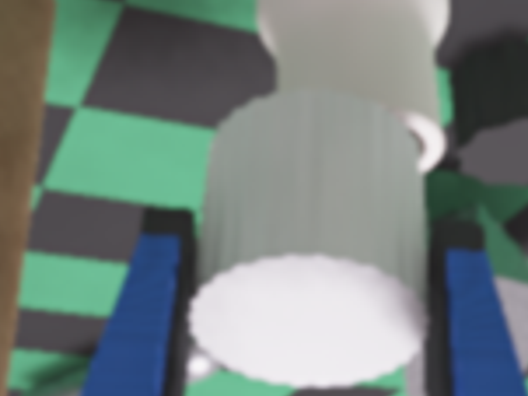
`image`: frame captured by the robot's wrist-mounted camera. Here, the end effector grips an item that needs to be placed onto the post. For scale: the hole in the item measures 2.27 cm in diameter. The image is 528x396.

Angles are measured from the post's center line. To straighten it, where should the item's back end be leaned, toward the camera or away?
It should be leaned away from the camera.
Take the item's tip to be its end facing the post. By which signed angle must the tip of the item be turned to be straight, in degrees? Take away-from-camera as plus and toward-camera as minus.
-11.7°
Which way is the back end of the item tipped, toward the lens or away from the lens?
Toward the lens
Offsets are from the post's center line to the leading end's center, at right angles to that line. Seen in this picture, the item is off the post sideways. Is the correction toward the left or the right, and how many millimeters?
Toward the right, 6.1 mm
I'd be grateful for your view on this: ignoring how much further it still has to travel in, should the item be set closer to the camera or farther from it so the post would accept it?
farther
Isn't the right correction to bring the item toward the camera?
No
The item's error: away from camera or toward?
Toward the camera.
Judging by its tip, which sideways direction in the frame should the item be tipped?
Left
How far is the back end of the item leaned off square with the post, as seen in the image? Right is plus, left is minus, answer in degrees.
-3.0°
